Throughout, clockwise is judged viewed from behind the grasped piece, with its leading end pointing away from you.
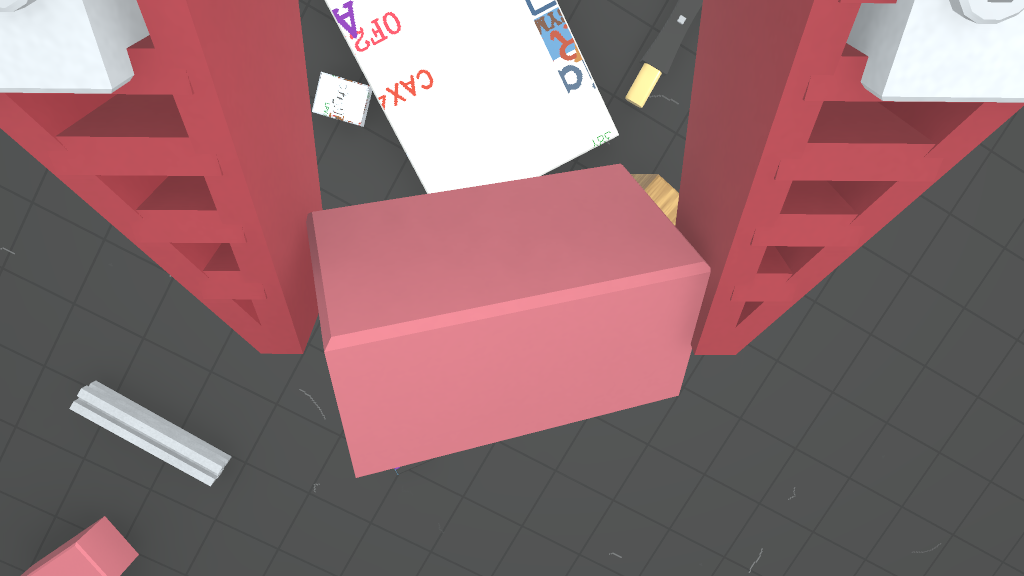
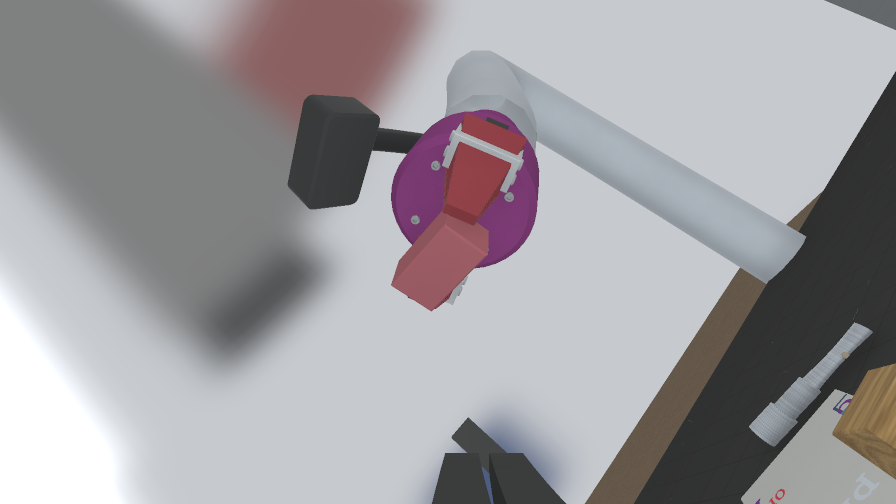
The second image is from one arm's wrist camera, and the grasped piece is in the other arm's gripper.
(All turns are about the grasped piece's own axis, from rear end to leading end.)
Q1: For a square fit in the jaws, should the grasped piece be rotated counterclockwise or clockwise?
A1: Clockwise
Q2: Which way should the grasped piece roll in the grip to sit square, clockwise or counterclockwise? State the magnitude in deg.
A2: Clockwise, 17°
